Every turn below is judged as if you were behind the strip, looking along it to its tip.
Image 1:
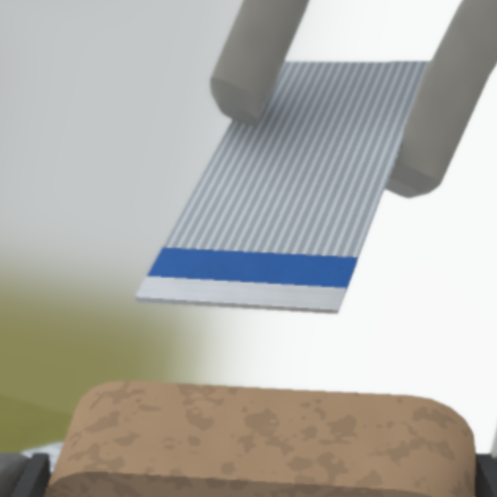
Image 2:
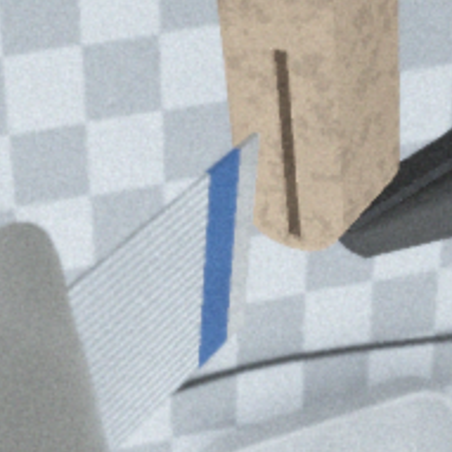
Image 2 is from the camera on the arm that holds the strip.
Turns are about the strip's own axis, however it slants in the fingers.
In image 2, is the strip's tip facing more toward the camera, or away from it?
away
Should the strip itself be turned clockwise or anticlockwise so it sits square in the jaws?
anticlockwise
